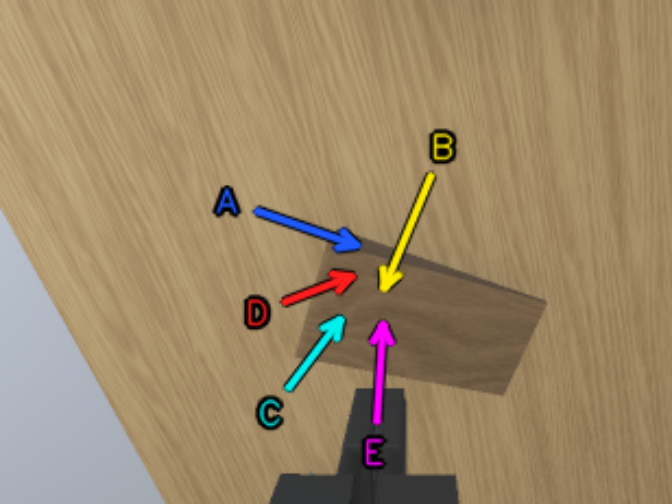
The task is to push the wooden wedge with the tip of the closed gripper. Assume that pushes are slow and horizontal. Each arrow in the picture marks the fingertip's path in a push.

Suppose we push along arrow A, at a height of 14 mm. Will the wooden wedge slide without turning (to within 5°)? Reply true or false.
false
